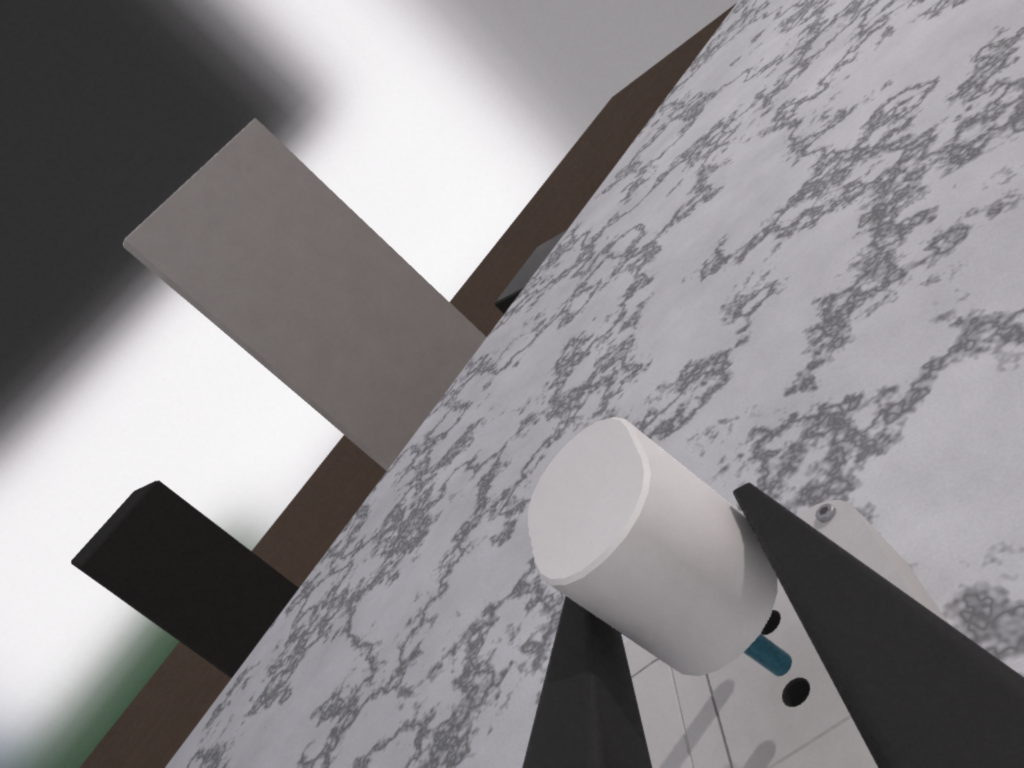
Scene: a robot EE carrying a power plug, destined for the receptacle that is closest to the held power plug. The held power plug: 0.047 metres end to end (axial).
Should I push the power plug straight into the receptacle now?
Not yet. Tilt the power plug's tail end 5.2° toward the top of the picture and 4.2° further from the camera, pivoting on its leading end. Roll it 3.6° clockwise, as seen from its tail end. Move the power plug 1 mm toward the bottom of the picture and 2 mm further from the camera. Then guide it straight in.
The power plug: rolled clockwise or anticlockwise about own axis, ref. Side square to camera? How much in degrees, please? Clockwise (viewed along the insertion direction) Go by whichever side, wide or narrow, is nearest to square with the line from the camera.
Clockwise, 19.0°
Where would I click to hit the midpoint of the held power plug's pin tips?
(763, 628)
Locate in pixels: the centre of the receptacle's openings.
(781, 655)
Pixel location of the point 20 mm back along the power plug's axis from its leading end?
(690, 574)
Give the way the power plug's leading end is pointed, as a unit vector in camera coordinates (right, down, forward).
[0.74, 0.57, 0.35]
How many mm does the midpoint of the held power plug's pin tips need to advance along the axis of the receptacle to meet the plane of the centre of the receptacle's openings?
8 mm
